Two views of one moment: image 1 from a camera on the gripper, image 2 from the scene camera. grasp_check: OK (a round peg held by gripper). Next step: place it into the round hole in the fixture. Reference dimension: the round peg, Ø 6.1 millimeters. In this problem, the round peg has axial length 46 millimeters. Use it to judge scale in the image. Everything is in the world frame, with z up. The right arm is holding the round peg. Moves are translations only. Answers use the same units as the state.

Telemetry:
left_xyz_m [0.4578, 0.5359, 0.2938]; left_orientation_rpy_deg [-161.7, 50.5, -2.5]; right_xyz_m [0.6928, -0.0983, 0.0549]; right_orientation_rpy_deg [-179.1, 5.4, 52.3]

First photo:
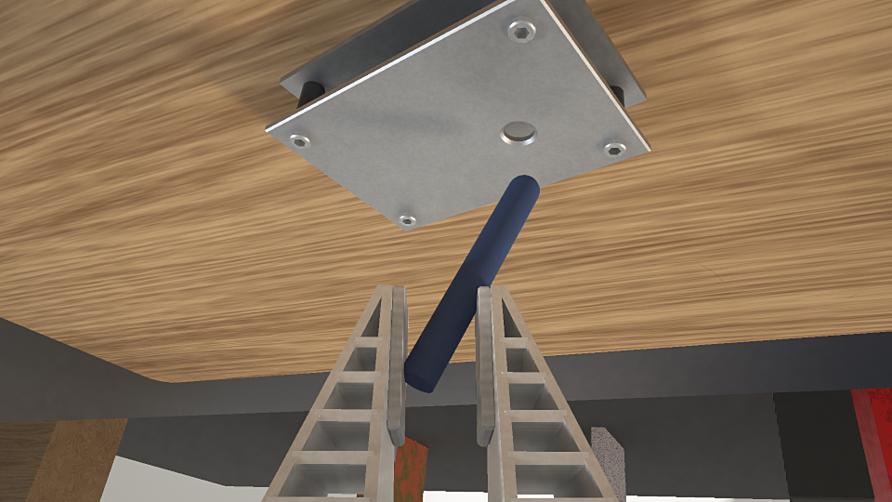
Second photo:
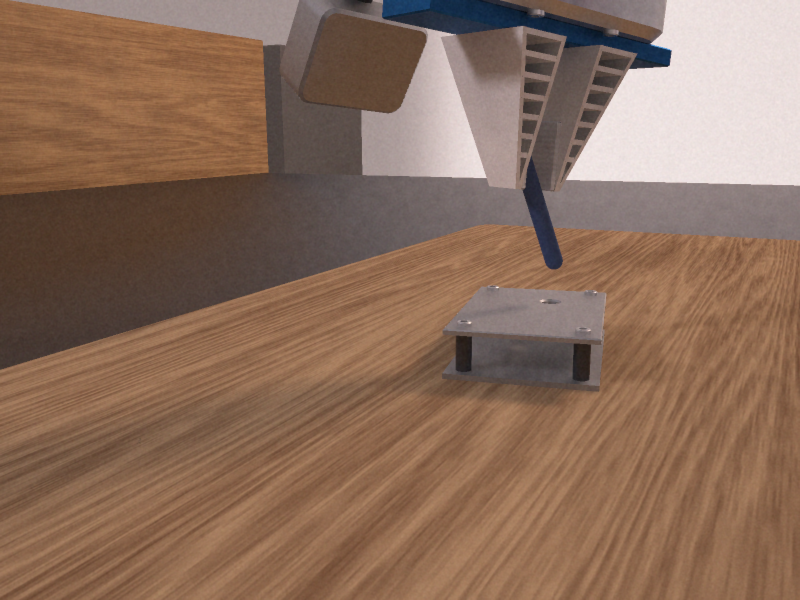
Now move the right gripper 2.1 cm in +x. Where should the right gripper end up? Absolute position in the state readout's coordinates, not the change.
[0.7138, -0.0983, 0.0549]
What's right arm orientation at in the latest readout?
[-179.1, 5.4, 52.3]
